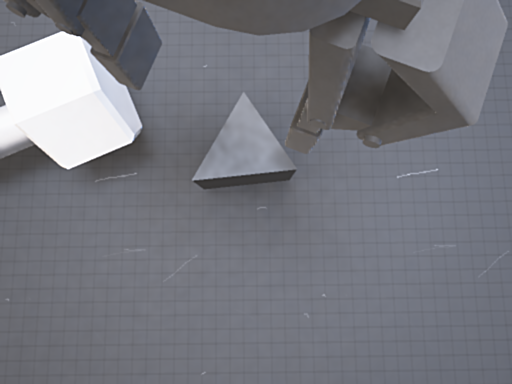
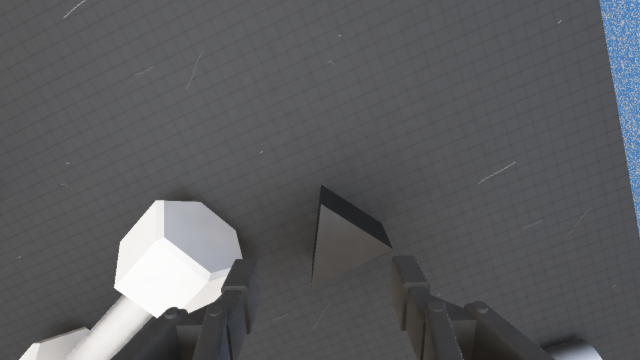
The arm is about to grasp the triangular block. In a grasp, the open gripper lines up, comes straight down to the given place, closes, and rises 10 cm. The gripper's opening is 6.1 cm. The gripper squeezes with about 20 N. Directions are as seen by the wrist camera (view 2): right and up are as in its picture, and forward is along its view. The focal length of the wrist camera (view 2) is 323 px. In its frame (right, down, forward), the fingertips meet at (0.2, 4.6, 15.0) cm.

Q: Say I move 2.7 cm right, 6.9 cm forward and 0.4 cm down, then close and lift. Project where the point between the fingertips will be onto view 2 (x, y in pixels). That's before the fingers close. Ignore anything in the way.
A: (363, 253)

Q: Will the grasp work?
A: No
